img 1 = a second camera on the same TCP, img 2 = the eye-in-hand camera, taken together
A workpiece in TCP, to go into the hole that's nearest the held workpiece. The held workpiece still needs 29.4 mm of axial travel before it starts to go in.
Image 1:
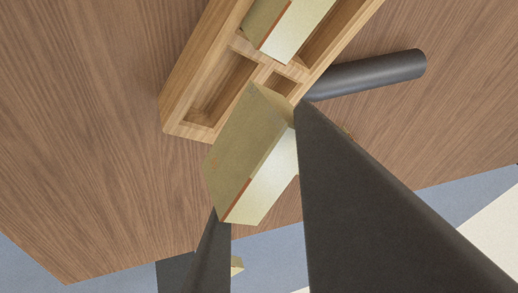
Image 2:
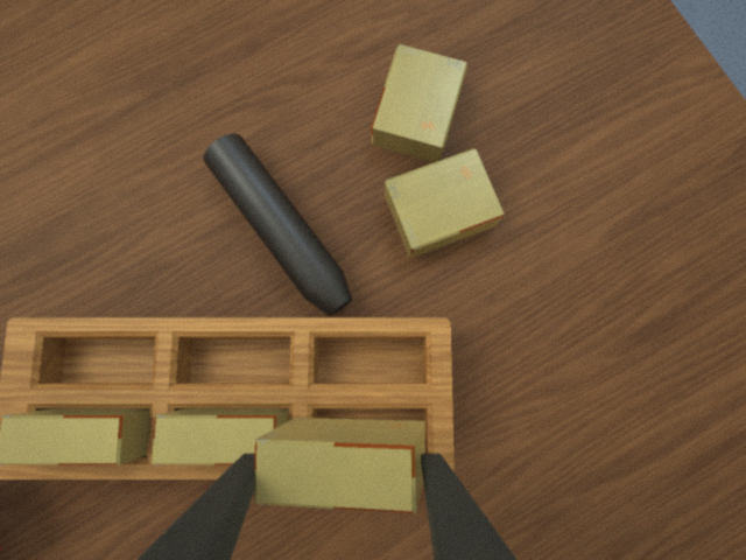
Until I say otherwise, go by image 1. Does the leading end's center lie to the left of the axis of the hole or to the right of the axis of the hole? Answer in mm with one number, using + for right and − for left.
2.6
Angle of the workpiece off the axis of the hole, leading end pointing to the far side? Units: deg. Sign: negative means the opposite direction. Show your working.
If it were straight, the workpiece would be seen about 47° from end-on
It's seen about 38° from end-on
Its tail end leans 47 - 38 = 9° to the near side, so its leading end points to the far side
Final answer: 9
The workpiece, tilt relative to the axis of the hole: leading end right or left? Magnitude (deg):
Left, 5°
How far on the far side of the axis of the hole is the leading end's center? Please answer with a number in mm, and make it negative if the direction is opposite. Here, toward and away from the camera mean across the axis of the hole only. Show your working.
Leading end at (240,129), hole at (220,95)
Gap along the axis ≈ 29.4 mm
Pushed straight in, it lands at (223,90)
Its miss has a component of 3.1 px to the near side
Scale that way ≈ 1.56 px/mm
Offset = 3.1 / 1.56 = 2.0 mm
Final answer: -2.0
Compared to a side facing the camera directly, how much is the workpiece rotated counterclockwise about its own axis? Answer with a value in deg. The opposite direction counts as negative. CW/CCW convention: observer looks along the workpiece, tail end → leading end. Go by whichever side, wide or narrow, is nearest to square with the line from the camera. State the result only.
34
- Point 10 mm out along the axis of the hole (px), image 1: (225,107)
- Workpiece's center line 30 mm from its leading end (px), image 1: (265,173)
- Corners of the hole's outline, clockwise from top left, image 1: (228,49), (260,65), (213,131), (182,122)
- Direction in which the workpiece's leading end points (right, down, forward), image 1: [-0.36, -0.57, 0.74]
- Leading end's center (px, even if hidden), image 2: (359,444)
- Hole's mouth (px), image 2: (369,433)
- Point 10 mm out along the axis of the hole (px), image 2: (369,437)
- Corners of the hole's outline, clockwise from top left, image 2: (312,408), (427,408), (428,458), (311,458)
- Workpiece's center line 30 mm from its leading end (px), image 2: (336,471)
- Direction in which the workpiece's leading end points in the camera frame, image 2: [0.17, 0.08, 0.98]
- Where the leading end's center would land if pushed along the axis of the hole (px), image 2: (361,433)
